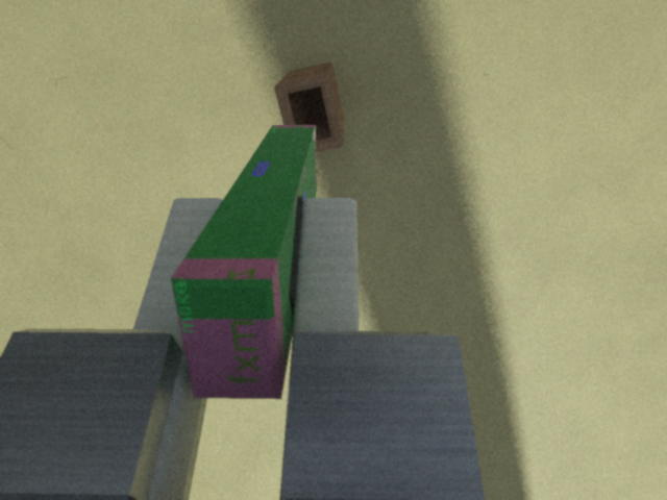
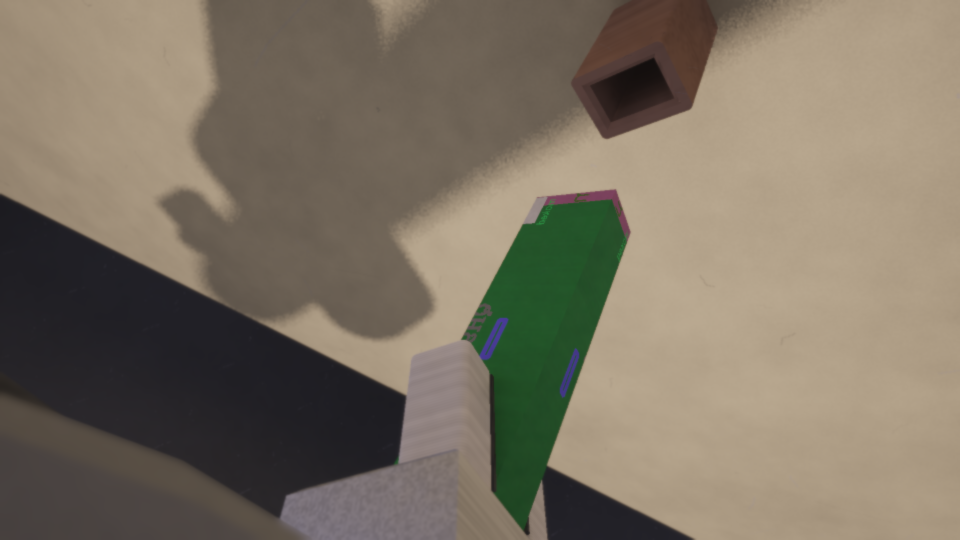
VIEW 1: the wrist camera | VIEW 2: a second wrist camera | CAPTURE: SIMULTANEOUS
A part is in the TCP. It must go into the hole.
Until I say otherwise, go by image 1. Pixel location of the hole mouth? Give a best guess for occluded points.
(309, 116)
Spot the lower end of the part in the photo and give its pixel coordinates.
(295, 157)
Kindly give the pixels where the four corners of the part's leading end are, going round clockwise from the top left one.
(275, 127), (312, 126), (314, 185), (279, 185)
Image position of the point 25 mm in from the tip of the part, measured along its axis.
(284, 190)
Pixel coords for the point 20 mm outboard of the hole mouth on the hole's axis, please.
(305, 129)
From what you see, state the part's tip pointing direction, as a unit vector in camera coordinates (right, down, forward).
[0.02, -0.45, 0.89]
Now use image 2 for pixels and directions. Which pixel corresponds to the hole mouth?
(630, 94)
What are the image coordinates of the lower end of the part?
(584, 212)
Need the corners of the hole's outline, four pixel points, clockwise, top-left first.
(588, 88), (652, 59), (673, 101), (609, 125)
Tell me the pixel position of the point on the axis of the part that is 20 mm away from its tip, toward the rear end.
(552, 284)
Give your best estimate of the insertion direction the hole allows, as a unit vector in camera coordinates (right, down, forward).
[0.39, -0.70, 0.60]
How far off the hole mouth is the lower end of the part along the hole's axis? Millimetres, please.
44.9 mm
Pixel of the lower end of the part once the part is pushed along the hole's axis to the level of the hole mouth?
(636, 95)
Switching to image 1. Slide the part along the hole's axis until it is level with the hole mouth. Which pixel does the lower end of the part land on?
(308, 121)
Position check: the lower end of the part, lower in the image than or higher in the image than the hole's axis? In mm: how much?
1.5 mm lower
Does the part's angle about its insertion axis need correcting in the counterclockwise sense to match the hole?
Yes.
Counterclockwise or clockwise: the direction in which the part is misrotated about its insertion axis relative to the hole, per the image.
clockwise
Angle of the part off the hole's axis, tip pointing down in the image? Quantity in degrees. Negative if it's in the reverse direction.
0
